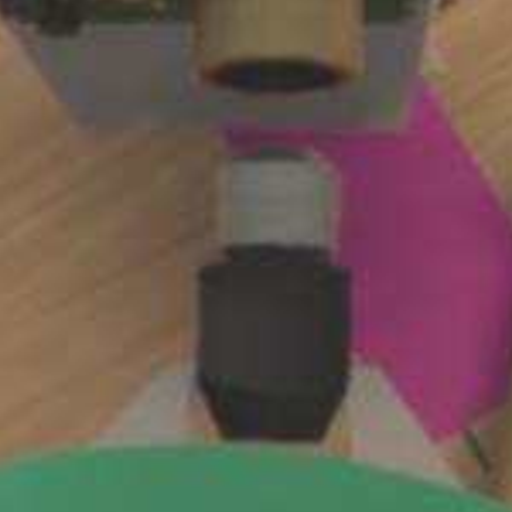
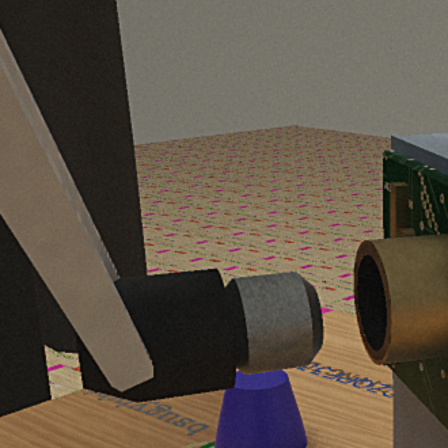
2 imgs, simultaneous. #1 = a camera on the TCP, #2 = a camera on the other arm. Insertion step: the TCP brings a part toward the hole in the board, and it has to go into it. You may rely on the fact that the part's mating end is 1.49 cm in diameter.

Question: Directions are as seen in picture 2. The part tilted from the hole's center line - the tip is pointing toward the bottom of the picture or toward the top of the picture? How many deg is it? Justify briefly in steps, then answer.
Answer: Tip at (314, 317)
30 mm back along its center line: (111, 342)
If it were straight, that would be at (110, 339)
The difference has a component of 3.9 px toward the bottom of the picture
At about 6.92 px/mm, that's 3.9 / 6.92 = 0.6 mm
Its tail end leans asin(0.6 / 30) = 1° that way, so its tip points toward the top of the picture
=> up, 1°

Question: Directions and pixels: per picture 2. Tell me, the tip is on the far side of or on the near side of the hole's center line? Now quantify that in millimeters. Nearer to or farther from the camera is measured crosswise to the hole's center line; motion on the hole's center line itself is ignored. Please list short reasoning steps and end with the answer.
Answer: Picture 2: tip at (314, 317), hole at (371, 302)
Picture 1: tip at (277, 154), hole at (277, 76)
Let g be the gap along the axis, d the offset away from picture 2's camera, and s the offset downward in picture 2
s ≈ 1.3 mm
In picture 2 it looks 9.1 mm out along the axis: 0.96 g + 0.29 d = 9.1
In picture 1 it looks 0.1 mm across the axis (right is positive): -0.93 d + 0.36 s = 0.1
Solving: g = 9.4 mm, d = 0.4 mm
=> far side, 0.4 mm

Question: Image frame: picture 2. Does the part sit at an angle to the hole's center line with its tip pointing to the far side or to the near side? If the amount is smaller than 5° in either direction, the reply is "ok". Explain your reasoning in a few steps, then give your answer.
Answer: If it were straight, the part would be seen about 77° from end-on
It's seen about 77° from end-on
Its tail end leans 77 - 77 = 0°
=> ok

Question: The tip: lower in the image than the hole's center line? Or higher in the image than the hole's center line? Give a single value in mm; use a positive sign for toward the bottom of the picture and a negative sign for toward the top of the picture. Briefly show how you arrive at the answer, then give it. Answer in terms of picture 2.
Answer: Tip at (314, 317), hole at (371, 302)
Gap along the axis ≈ 9.3 mm
Pushed straight in, it lands at (371, 310)
Its miss has a component of 8.1 px toward the bottom of the picture
Scale that way ≈ 6.22 px/mm
Offset = 8.1 / 6.22 = 1.3 mm
=> 1.3

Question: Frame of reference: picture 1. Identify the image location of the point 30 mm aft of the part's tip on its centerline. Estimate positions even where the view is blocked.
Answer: (272, 404)

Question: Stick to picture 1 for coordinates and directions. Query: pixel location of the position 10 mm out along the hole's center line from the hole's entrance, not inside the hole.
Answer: (276, 157)

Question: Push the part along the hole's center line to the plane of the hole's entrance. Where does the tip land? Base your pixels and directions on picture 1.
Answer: (278, 79)

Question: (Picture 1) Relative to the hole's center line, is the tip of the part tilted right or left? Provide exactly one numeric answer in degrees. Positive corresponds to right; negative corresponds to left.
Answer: 0

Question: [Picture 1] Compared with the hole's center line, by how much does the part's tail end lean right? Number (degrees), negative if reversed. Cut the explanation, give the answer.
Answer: 0
